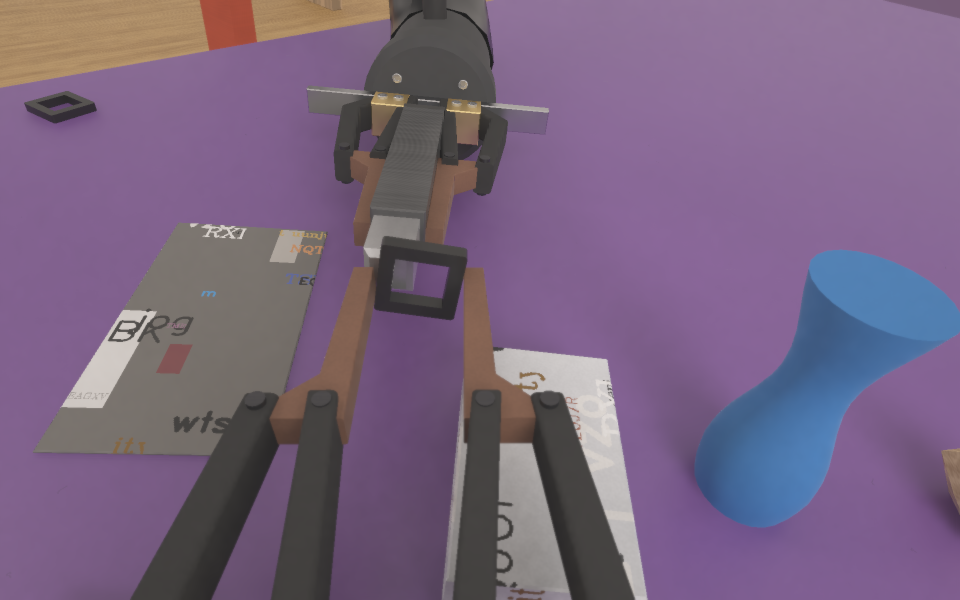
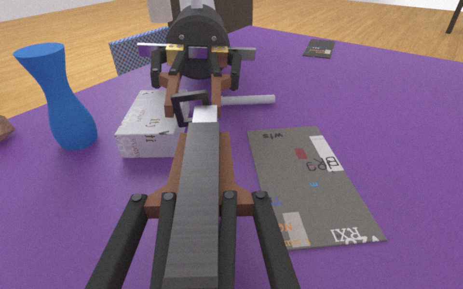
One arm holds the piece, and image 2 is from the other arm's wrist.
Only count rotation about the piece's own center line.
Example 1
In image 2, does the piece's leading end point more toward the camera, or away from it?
toward

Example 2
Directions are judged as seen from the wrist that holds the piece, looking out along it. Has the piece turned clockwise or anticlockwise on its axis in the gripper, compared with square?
clockwise
